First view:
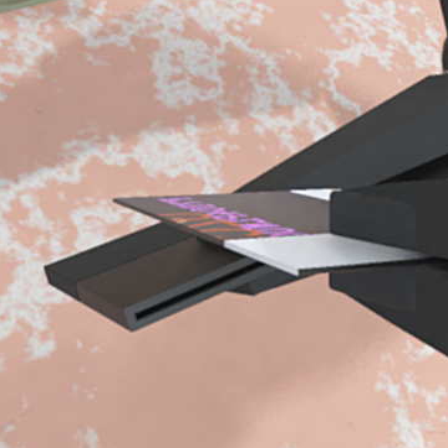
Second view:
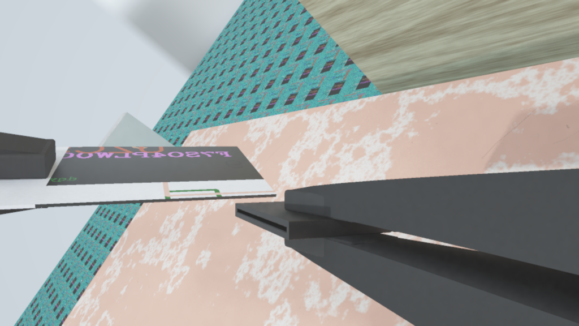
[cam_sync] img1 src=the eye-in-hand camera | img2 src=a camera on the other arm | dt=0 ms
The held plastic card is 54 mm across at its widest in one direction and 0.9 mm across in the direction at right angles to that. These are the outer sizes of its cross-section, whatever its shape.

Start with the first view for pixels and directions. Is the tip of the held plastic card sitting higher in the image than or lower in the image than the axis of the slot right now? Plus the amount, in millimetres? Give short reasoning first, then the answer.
Tip at (232,195), slot at (247,269)
Gap along the axis ≈ 1.4 mm
Pushed straight in, it lands at (229,194)
Its miss has a component of 68.4 px toward the top of the picture
Scale that way ≈ 4.45 px/mm
Offset = 68.4 / 4.45 = 15.4 mm
So: Higher, 15.4 mm
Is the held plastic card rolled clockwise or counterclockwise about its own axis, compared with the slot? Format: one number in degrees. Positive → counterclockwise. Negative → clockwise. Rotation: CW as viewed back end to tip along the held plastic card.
-17
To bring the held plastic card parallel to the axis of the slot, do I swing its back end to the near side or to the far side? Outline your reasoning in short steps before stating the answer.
Tip at (232,195)
30 mm back along its center line: (292,210)
If it were straight, that would be at (298,206)
The difference has a component of 4.6 px to the near side
At about 4.43 px/mm, that's 4.6 / 4.43 = 1.0 mm
Its back end leans asin(1.0 / 30) = 2° that way, so its tip points to the far side
So: Far side
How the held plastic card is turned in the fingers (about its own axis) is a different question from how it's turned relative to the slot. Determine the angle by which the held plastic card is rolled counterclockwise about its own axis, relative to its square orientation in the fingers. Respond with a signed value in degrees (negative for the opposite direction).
0
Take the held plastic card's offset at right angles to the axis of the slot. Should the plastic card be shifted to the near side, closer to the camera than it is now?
No
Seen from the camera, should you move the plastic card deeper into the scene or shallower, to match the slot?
Deeper
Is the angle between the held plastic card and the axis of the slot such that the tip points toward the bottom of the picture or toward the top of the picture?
Up
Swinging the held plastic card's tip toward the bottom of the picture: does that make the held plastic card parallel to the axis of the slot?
Yes
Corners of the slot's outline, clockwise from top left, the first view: (139,312), (340,226), (342,231), (141,318)
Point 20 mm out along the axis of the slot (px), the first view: (290,282)
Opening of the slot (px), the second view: (257,218)
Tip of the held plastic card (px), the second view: (253,167)
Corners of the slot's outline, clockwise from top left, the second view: (237,208), (285,226), (285,231), (237,212)
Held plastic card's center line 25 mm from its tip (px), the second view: (180,168)
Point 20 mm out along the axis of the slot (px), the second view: (199,221)
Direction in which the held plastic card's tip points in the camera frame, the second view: [0.94, -0.02, 0.33]
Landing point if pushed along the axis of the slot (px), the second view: (257,167)
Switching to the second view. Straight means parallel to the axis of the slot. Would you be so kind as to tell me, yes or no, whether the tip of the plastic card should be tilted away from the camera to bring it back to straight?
Yes
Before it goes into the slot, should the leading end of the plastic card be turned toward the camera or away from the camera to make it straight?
away
